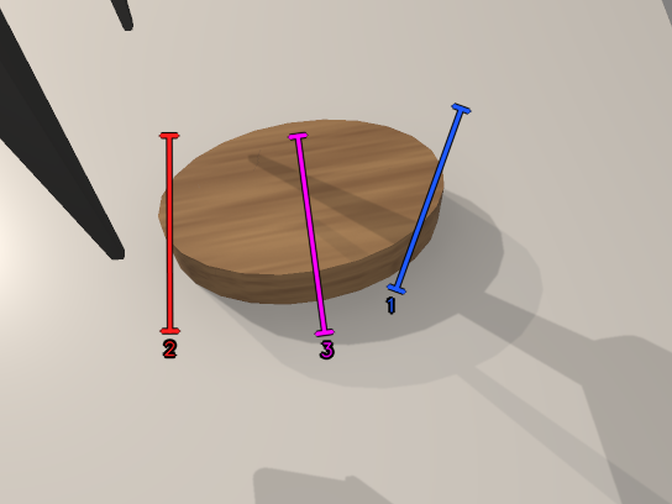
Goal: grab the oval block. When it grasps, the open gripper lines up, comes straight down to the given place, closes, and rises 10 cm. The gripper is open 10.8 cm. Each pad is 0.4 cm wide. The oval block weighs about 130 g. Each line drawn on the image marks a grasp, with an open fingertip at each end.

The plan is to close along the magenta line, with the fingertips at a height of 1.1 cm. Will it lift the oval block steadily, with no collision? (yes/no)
yes
